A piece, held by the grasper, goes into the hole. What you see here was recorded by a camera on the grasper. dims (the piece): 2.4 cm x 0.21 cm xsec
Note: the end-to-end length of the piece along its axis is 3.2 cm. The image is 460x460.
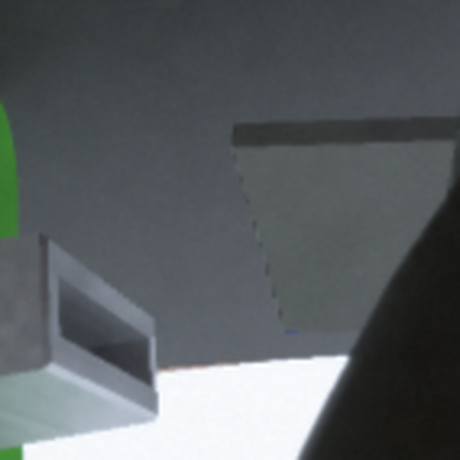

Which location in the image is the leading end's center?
(260, 235)

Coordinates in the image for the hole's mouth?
(109, 337)

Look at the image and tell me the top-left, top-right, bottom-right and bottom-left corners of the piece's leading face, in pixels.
(233, 123), (287, 310), (284, 333), (229, 147)

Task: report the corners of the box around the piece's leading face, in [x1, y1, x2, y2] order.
[229, 123, 287, 333]

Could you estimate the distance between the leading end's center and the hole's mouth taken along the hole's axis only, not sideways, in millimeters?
11.2

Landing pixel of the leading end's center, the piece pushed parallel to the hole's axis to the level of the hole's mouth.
(106, 261)

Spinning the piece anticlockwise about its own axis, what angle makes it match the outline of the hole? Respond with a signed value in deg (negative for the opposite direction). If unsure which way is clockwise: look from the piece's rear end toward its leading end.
22

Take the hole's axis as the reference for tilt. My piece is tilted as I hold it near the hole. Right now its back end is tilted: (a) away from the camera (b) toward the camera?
b

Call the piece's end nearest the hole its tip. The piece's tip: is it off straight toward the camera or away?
Away, by 4°.

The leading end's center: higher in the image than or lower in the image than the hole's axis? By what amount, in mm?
5.4 mm higher

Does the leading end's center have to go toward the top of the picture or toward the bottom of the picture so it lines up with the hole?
Down

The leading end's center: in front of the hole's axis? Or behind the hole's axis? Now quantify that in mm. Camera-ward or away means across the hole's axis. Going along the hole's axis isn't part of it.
1.4 mm behind

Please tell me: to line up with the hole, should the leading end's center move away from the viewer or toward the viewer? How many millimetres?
1.4 mm toward

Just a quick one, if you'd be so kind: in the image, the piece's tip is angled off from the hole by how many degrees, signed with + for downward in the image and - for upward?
-7°

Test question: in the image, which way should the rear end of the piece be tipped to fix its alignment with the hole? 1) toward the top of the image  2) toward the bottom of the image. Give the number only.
1
